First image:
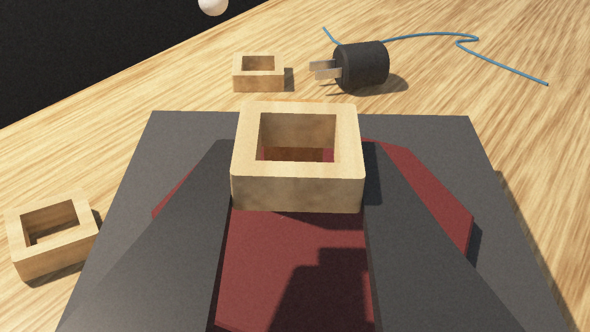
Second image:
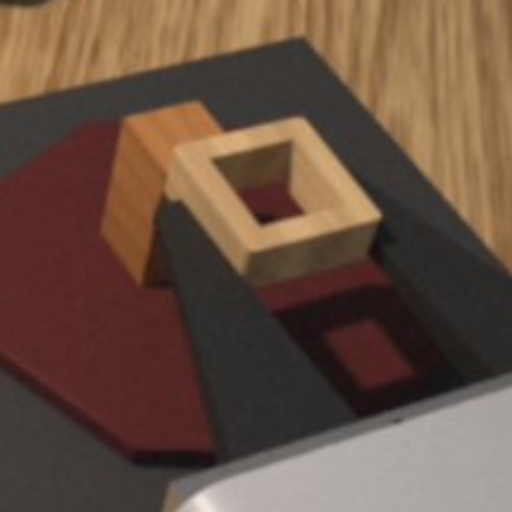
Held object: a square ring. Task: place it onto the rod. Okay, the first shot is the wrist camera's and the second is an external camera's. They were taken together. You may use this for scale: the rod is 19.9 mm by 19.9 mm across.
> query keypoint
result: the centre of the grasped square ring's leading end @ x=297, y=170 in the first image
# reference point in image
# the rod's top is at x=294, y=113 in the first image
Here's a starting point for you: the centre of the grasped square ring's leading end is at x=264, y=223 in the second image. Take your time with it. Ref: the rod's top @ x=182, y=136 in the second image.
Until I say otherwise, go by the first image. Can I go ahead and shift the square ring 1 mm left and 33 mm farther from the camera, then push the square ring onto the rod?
Yes. It's already straight, so go ahead.

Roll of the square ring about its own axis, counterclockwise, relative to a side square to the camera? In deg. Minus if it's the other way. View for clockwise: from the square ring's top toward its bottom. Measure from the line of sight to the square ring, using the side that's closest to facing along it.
+1

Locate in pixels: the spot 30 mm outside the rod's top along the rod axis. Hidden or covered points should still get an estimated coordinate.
x=295, y=30

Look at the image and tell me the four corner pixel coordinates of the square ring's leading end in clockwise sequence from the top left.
x=243, y=133, x=351, y=136, x=360, y=214, x=231, y=210

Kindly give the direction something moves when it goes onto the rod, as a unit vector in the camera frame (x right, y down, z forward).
[-0.01, 0.78, 0.62]

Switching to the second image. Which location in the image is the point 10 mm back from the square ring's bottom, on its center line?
x=274, y=189

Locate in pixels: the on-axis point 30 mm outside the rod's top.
x=205, y=31

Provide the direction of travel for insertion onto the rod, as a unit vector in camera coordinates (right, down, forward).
[-0.14, 0.71, 0.69]

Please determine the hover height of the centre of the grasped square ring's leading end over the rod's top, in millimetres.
2 mm

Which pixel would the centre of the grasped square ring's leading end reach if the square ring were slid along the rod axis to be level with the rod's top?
x=262, y=230

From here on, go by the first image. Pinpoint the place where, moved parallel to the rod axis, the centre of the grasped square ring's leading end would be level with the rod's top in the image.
x=297, y=176

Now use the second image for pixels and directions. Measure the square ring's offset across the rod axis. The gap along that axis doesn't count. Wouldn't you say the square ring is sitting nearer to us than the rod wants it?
Yes

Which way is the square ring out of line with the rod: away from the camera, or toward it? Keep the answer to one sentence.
It is out of line toward the camera.

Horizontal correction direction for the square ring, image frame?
left
